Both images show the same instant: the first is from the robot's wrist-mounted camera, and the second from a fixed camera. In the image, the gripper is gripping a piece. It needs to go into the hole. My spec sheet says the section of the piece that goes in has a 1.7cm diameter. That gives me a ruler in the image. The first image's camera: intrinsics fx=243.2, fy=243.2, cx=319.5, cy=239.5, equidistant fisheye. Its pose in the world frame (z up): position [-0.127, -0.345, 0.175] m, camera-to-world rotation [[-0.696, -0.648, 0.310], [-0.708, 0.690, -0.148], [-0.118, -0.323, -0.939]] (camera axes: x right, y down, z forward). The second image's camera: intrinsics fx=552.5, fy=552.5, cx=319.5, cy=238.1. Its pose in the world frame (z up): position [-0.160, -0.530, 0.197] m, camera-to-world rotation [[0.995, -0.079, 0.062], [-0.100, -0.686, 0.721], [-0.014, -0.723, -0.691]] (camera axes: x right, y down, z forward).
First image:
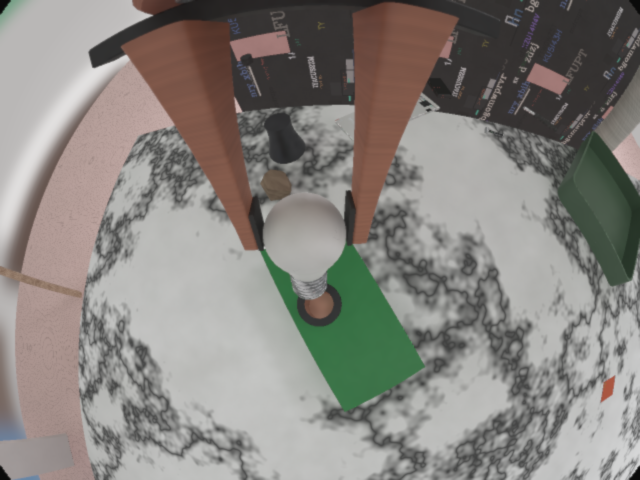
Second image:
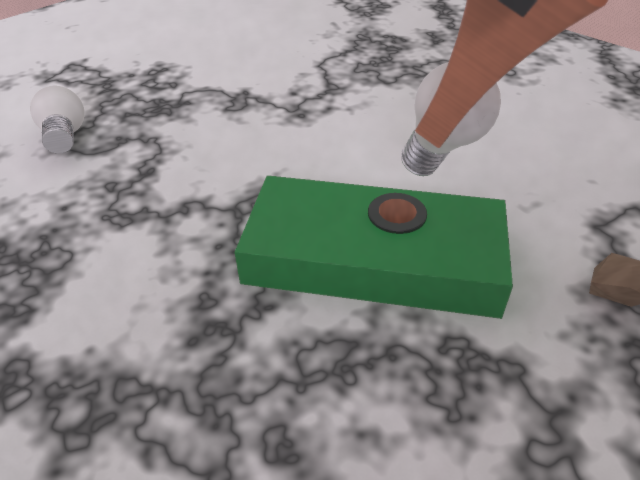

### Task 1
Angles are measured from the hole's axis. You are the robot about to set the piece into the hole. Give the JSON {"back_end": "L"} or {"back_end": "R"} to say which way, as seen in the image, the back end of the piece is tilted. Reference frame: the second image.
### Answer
{"back_end": "R"}
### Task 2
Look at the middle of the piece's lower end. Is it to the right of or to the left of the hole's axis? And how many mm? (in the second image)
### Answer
6.6 mm right
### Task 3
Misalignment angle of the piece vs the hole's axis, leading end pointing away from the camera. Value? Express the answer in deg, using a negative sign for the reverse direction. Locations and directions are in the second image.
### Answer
16
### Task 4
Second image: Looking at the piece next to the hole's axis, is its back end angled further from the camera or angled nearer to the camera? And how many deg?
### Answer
16° nearer
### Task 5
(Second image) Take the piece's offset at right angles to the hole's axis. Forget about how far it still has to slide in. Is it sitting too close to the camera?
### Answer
Yes
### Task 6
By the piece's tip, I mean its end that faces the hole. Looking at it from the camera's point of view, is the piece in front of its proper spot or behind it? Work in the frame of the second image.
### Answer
front
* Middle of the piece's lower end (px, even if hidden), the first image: [309, 285]
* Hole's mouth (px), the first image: [318, 304]
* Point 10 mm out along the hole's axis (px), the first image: [316, 302]
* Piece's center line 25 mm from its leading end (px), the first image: [306, 253]
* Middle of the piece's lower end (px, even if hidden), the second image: [418, 160]
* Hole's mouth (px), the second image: [397, 210]
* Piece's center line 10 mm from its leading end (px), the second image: [428, 146]
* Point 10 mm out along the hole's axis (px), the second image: [399, 194]
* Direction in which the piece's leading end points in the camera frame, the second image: [-0.23, 0.45, 0.86]
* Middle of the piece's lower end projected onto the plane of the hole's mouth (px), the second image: [411, 216]
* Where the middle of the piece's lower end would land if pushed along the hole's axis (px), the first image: [317, 292]
